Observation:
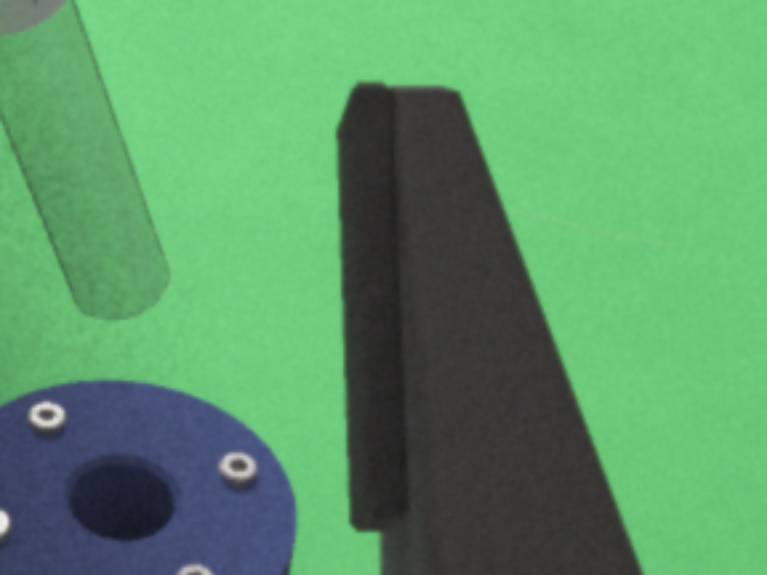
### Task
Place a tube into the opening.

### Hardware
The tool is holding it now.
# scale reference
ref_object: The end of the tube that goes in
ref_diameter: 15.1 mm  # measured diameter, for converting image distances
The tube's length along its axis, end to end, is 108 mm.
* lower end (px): [122, 287]
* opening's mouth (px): [122, 496]
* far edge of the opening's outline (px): [125, 459]
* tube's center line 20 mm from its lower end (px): [85, 189]
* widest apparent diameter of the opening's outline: 106 px
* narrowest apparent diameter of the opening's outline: 76 px
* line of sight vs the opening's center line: 44.6°
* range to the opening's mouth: 27.9 cm
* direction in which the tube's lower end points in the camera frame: [0.26, 0.73, 0.63]
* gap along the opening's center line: 35 mm
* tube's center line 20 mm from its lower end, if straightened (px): [131, 178]
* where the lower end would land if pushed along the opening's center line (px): [109, 456]
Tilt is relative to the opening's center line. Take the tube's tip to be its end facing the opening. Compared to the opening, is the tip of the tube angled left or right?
Right.
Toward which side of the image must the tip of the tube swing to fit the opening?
Left
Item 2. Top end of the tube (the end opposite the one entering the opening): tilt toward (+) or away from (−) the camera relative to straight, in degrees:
6.1°
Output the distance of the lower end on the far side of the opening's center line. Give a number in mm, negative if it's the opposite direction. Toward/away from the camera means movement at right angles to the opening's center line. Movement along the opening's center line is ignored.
9
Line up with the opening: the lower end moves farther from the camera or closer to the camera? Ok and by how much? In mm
9 mm closer
